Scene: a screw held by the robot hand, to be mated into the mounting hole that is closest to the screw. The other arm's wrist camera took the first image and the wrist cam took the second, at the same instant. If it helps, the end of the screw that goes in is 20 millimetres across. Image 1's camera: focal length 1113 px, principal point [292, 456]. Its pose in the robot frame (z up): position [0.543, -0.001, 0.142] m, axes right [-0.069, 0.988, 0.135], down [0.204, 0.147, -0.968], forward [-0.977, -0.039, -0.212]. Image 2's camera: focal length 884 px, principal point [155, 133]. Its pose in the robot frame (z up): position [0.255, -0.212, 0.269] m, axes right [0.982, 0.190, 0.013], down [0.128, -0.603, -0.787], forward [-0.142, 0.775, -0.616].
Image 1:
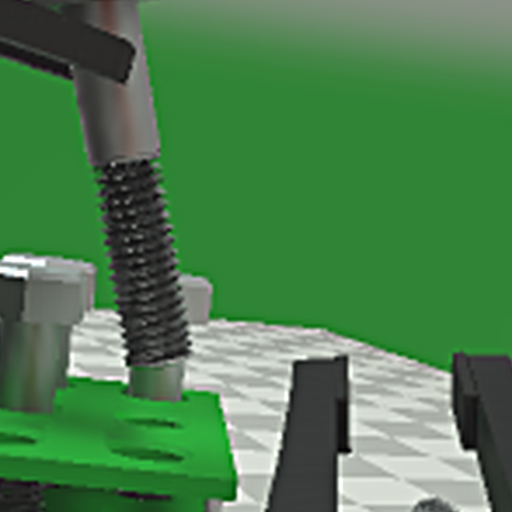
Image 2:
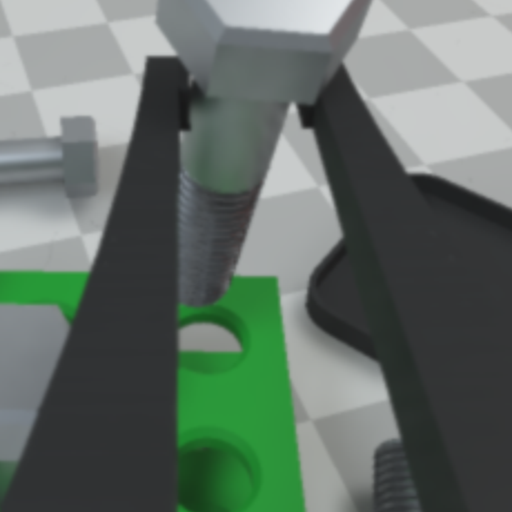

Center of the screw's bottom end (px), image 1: [160, 360]
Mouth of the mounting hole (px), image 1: [148, 450]
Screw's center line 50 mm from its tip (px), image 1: [128, 179]
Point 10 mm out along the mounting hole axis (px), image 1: [152, 415]
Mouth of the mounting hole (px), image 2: [205, 337]
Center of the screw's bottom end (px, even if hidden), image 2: [194, 274]
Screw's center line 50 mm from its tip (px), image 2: [221, 169]
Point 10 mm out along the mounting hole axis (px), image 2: [207, 314]
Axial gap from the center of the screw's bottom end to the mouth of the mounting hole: 25.0 mm
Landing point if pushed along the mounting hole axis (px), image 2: [190, 336]
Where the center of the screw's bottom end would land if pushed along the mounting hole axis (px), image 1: [150, 447]
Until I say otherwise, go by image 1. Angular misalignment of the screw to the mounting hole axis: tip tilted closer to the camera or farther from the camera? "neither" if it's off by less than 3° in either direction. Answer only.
Farther
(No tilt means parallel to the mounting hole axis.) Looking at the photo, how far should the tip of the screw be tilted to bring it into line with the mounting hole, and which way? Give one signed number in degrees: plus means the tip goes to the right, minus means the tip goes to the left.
-16°
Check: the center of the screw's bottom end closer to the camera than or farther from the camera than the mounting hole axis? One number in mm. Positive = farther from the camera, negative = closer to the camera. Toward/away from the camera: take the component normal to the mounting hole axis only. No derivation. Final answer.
4.2
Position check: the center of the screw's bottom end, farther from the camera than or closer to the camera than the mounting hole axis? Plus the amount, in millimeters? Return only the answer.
Farther, 4.2 mm
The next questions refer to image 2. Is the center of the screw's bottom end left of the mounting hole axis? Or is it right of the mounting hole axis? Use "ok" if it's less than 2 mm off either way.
Left
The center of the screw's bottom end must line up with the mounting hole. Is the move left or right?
Right
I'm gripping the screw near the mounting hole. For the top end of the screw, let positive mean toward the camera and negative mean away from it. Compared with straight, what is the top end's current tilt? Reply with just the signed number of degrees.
15
